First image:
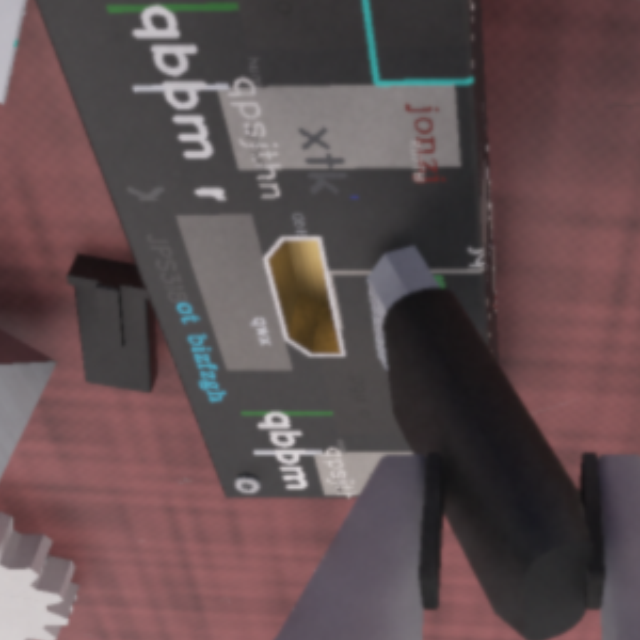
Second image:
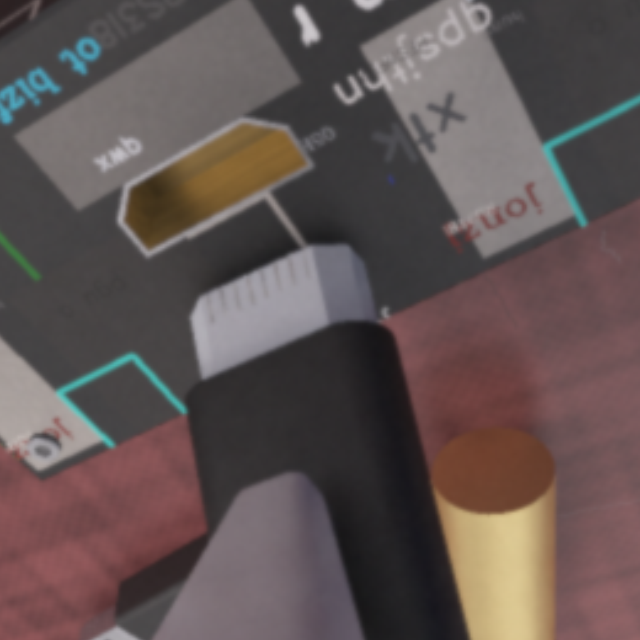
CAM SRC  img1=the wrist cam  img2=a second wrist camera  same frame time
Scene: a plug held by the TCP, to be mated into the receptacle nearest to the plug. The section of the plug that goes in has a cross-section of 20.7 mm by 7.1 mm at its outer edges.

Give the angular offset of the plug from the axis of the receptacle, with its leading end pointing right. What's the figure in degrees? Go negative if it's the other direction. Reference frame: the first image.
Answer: -25
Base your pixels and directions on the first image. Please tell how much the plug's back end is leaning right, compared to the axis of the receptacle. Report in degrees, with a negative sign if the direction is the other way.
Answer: +25
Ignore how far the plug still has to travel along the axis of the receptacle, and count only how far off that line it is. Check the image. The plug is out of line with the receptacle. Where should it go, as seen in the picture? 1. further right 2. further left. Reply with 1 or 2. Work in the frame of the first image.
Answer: 2
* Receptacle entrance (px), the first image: (304, 299)
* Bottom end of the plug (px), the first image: (395, 309)
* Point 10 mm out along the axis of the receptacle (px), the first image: (293, 347)
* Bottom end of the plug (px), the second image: (269, 283)
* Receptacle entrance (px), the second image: (205, 182)
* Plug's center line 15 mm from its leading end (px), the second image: (294, 400)
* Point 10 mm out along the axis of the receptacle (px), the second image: (199, 236)
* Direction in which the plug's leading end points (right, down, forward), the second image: [-0.20, -0.93, 0.31]
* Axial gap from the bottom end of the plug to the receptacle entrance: 1.7 mm
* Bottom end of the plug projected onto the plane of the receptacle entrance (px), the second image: (269, 274)
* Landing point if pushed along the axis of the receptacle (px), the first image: (396, 301)
